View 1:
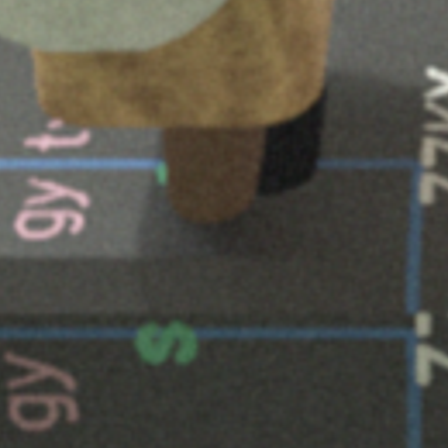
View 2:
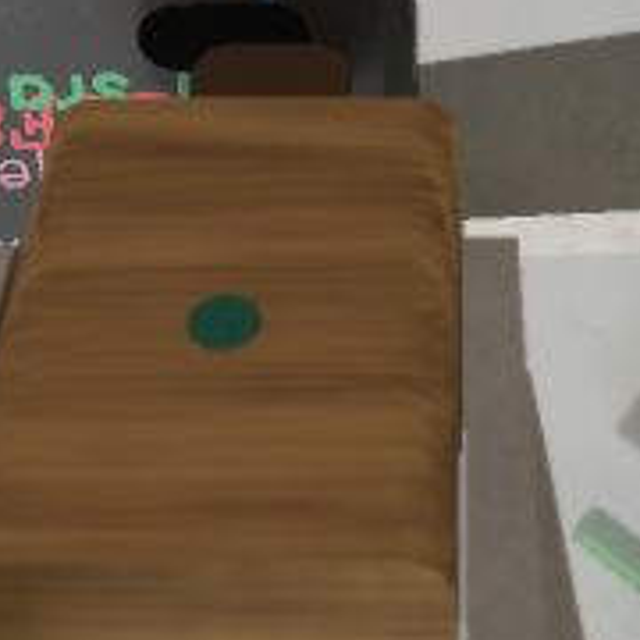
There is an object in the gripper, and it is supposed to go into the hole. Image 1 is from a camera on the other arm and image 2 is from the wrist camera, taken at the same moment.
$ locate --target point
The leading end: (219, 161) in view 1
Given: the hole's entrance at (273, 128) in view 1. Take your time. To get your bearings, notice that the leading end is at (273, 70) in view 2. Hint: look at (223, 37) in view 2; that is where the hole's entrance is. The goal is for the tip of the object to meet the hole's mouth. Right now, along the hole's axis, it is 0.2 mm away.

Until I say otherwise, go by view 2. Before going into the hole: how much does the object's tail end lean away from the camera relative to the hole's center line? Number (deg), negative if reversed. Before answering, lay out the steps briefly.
If it were straight, the object would be seen about 37° from end-on
It's seen about 39° from end-on
Its tail end leans 39 - 37 = 2° away from the camera, so its leading end points toward the camera
So: +2

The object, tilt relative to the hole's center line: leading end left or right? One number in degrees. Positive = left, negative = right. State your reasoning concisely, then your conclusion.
Leading end at (273, 70)
30 mm back along its center line: (226, 452)
If it were straight, that would be at (234, 443)
The difference has a component of 6.4 px left
At about 20.3 px/mm, that's 6.4 / 20.3 = 0.3 mm
Its tail end leans asin(0.3 / 30) = 1° that way, so its leading end points right
So: -1

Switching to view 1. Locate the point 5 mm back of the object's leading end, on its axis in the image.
(212, 72)

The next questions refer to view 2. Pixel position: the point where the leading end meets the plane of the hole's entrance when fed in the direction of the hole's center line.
(274, 68)

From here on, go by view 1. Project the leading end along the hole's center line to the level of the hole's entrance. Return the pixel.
(219, 165)

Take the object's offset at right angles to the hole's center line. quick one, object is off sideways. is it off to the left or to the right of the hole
to the left

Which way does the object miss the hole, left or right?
left
